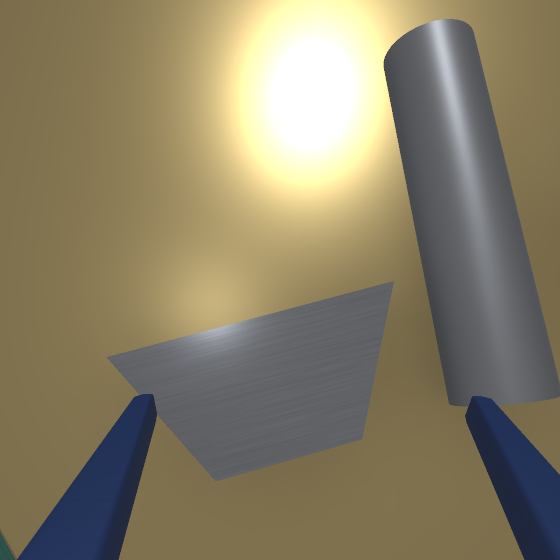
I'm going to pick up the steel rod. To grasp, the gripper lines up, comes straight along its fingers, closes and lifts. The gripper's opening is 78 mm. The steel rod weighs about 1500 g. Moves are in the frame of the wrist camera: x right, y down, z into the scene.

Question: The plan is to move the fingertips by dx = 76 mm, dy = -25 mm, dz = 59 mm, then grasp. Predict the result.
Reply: It slips out of the fingers as they lift.
